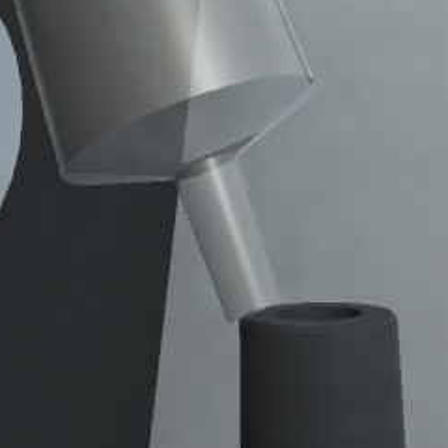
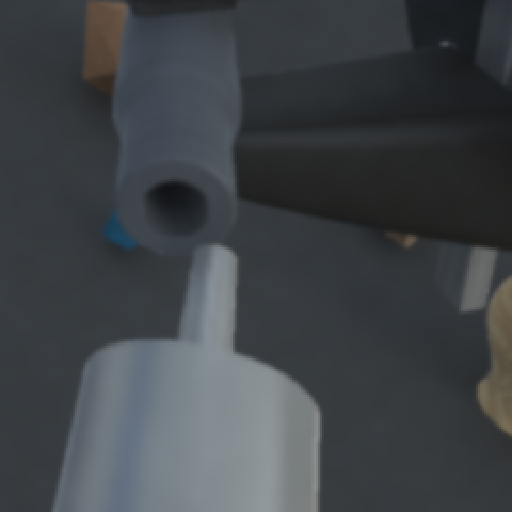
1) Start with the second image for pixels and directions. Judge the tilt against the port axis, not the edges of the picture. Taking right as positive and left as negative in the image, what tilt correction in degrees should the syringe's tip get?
-8°
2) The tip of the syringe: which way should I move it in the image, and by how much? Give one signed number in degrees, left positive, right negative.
8°
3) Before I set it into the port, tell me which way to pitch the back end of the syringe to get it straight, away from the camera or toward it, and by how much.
Toward the camera by 20°
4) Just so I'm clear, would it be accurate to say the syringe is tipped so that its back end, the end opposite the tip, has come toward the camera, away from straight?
No
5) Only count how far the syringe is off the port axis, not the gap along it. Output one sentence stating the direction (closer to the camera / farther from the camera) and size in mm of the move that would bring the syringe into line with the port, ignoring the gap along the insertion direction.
Move it 5.4 mm closer to the camera.
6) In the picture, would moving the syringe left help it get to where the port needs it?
Yes
